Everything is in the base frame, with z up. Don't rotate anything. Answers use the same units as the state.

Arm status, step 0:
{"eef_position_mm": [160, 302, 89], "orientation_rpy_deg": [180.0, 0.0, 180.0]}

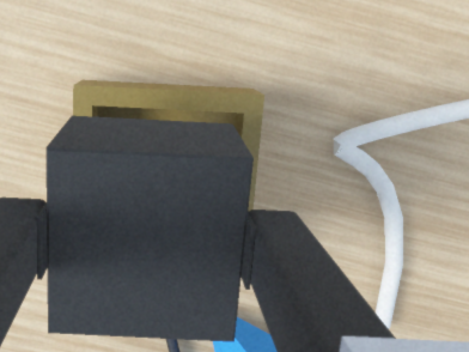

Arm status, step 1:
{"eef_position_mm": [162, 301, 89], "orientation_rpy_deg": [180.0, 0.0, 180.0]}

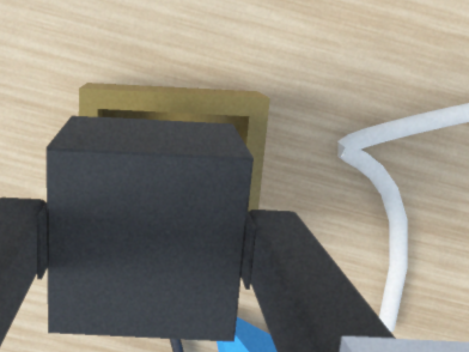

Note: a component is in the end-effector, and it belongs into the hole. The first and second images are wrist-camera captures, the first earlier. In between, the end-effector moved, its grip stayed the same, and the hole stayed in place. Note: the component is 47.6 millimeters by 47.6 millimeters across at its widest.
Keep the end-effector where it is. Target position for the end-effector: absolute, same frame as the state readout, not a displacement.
[162, 301, 89]

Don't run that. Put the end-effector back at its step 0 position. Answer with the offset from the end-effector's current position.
[-2, 1, 0]
